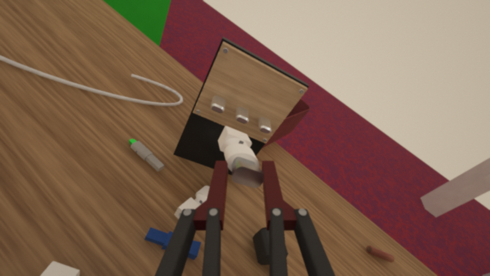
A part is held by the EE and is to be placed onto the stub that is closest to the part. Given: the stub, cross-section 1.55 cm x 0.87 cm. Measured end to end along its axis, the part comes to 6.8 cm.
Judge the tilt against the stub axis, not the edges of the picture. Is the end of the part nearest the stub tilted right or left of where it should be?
left
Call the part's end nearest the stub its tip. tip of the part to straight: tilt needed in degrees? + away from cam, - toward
-13.9°
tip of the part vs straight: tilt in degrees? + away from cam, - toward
+13.9°
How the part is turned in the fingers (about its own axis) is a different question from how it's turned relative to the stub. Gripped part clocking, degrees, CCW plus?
-27.6°
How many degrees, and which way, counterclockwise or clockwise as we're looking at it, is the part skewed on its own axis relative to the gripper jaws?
27.6 degrees clockwise
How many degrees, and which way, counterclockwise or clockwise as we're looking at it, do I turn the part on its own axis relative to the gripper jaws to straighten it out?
27.6 degrees counterclockwise
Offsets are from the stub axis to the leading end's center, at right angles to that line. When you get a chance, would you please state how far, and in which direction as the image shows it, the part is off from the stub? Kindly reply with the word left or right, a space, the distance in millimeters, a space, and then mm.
left 9 mm
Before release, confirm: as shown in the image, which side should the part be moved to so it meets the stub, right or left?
Right
